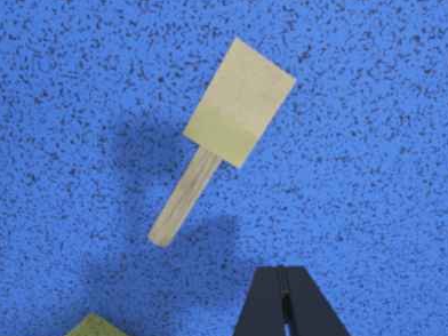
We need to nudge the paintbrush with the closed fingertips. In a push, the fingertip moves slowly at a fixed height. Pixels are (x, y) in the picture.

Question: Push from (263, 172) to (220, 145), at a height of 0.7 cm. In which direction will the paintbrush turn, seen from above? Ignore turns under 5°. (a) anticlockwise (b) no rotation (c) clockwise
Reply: b
